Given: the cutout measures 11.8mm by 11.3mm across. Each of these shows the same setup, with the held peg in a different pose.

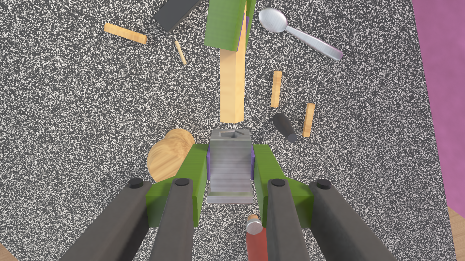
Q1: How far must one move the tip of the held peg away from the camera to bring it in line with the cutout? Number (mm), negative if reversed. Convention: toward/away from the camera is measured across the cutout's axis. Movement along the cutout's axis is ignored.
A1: 0
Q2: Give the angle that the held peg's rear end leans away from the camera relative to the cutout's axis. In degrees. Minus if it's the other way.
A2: 0
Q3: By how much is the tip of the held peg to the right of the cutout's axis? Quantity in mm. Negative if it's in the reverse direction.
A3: 0
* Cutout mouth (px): (230, 133)
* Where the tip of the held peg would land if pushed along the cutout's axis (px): (230, 133)

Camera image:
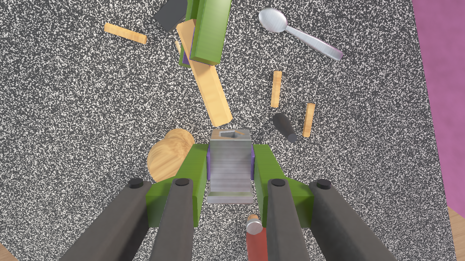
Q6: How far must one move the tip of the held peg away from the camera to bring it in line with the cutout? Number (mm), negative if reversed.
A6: -14
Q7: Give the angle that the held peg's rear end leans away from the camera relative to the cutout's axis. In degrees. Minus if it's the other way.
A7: 1
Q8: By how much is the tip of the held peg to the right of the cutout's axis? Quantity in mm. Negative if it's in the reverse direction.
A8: -4
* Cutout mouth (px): (230, 133)
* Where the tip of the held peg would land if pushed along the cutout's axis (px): (222, 126)

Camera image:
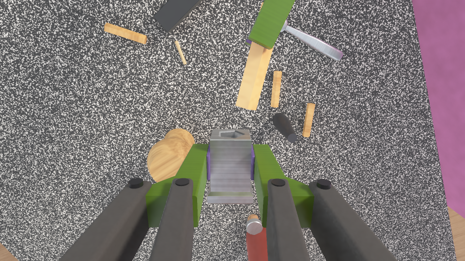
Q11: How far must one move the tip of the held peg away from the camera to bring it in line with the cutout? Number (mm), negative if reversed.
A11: -18
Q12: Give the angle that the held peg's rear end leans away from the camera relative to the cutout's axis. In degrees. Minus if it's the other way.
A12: 3
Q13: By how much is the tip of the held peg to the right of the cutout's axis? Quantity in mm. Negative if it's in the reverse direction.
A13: 7
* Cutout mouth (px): (230, 133)
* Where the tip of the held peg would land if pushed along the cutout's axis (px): (244, 124)

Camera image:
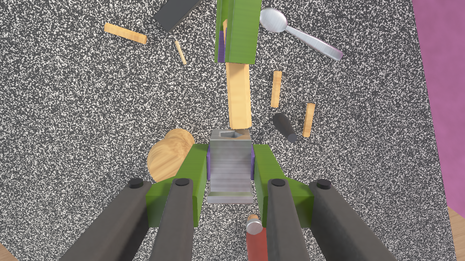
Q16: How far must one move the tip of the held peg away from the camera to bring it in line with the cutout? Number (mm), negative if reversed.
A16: -10
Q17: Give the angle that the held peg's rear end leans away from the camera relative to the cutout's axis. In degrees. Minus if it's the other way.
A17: 4
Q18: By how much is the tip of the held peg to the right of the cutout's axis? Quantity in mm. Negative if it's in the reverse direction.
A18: 5
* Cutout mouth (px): (230, 133)
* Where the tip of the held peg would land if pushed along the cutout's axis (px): (240, 128)

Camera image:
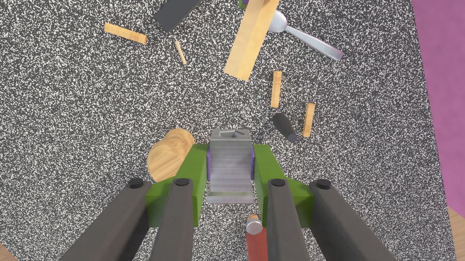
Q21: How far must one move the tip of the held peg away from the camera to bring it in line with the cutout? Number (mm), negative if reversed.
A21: 0
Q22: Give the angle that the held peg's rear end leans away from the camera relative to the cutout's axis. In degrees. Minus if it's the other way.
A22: -2
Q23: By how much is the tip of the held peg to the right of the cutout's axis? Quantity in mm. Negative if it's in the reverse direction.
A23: 2
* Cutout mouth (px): (230, 133)
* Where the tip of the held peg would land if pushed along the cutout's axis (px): (234, 133)
